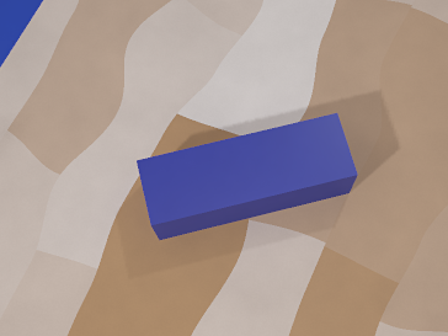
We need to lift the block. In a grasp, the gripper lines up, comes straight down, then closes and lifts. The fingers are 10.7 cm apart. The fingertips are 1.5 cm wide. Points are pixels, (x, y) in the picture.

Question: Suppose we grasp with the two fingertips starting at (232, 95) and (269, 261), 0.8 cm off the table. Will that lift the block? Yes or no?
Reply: Yes
